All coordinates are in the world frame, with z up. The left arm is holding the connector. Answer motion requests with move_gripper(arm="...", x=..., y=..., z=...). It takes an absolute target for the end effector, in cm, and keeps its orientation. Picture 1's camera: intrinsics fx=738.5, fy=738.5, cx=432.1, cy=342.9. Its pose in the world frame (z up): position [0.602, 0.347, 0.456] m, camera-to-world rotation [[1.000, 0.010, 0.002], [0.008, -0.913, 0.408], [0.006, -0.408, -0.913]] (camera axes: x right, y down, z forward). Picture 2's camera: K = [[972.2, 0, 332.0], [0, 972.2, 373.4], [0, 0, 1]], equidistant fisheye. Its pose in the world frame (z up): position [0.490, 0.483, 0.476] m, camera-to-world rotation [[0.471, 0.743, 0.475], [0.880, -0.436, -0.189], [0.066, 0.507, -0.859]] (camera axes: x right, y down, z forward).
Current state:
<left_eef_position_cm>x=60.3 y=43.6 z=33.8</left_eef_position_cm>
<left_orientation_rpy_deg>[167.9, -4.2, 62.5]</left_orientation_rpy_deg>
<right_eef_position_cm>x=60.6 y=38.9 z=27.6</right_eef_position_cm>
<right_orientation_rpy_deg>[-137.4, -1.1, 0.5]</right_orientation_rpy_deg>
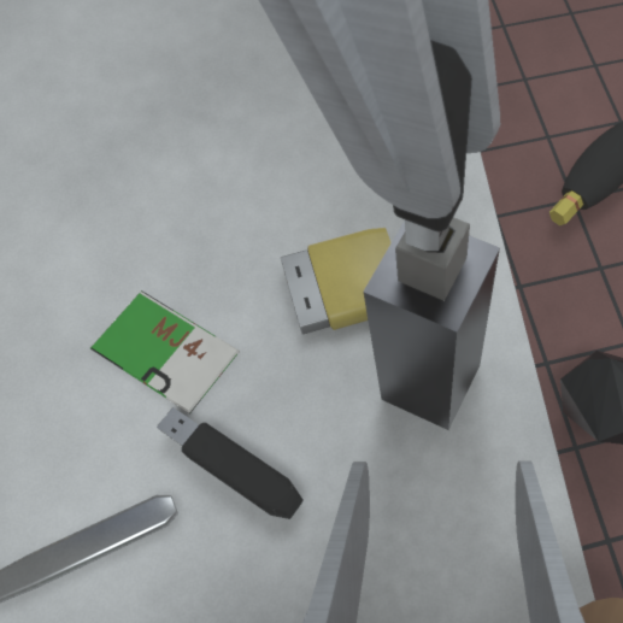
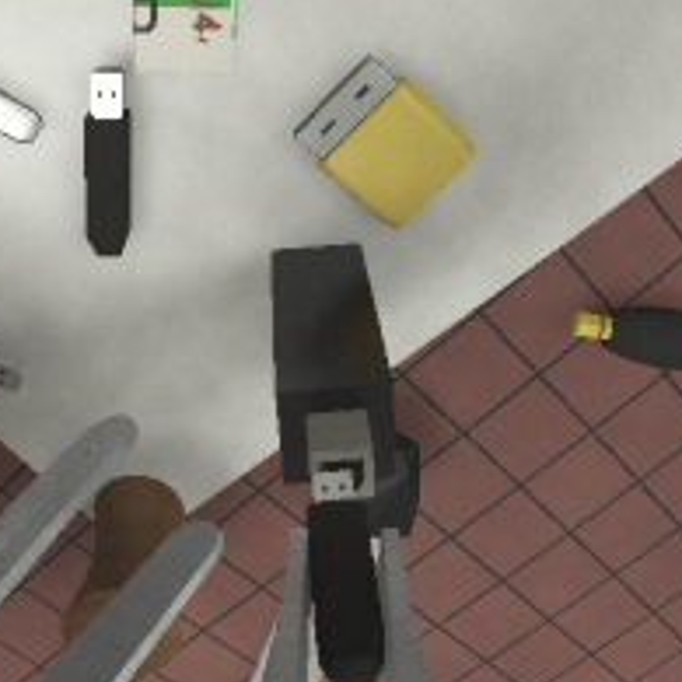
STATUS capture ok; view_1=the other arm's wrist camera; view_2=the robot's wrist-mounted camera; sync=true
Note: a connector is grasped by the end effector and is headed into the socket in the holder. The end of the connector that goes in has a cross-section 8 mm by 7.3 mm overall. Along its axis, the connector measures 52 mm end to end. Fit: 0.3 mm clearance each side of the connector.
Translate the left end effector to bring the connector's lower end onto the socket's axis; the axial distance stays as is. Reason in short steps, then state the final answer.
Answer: Now at x=60.3 y=43.6 z=33.8
Move by x=0.1 y=0.2 z=0.0
x: 60.3 + 0.1 = 60.4
y: 43.6 + 0.2 = 43.8
z: 33.8 + 0.0 = 33.8
So: move_gripper(arm="left", x=60.4, y=43.8, z=33.8)

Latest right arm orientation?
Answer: [-137.4, -1.1, 0.5]

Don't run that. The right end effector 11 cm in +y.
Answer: move_gripper(arm="right", x=60.6, y=49.9, z=27.6)
